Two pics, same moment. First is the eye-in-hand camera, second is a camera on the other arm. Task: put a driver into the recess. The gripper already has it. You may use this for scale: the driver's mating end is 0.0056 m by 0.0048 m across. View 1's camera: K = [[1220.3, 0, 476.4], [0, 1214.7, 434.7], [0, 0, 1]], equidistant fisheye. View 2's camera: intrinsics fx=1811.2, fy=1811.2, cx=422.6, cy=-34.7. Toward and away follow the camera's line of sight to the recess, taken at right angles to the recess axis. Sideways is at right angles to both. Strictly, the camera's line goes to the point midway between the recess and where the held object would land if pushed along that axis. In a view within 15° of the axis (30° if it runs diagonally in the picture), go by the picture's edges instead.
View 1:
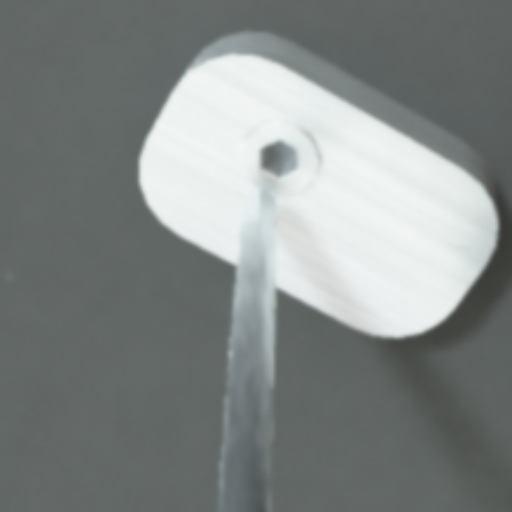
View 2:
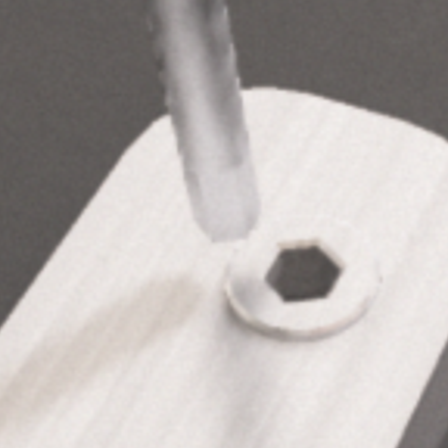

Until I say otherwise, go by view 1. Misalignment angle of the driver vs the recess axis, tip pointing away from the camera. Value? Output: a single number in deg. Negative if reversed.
-0.1
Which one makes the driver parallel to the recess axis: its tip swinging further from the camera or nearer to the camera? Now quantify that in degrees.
Further, 0.1°
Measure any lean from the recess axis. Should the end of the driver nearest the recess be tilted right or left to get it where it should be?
right
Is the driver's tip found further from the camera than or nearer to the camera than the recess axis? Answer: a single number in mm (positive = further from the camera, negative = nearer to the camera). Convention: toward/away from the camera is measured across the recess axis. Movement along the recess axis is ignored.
6.0
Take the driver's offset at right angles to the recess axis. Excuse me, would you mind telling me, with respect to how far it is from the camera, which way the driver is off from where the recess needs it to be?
Too far from the camera
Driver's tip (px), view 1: (260, 205)
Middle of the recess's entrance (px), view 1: (279, 160)
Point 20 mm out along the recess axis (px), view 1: (259, 215)
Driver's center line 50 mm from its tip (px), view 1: (249, 397)
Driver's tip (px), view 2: (228, 218)
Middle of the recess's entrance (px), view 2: (302, 270)
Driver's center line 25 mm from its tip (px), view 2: (188, 21)
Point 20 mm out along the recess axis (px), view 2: (288, 100)
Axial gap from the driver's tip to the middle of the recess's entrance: 4.8 mm
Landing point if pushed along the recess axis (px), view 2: (233, 256)
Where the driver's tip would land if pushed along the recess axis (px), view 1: (265, 192)
